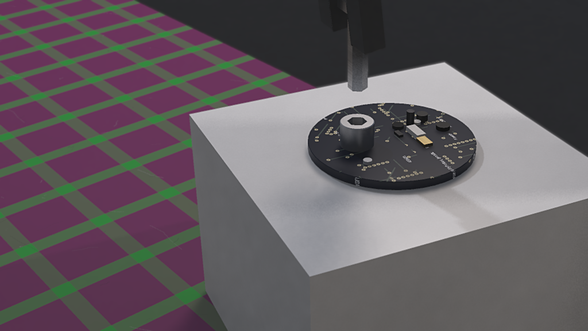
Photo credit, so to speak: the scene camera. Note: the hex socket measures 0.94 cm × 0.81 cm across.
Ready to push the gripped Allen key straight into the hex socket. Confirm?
Yes. It's lined up and straight, so slide it straight in.
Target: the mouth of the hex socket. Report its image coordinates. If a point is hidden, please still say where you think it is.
(357, 121)
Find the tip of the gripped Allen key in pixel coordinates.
(357, 88)
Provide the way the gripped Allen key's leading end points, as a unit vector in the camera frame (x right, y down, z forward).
[0.03, 0.87, 0.49]
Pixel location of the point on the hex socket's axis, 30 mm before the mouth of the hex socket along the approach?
(357, 60)
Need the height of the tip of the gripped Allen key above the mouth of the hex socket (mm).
16.6
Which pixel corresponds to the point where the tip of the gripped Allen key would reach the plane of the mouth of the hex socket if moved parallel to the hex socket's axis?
(357, 121)
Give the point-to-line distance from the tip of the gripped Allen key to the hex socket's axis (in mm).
0.1
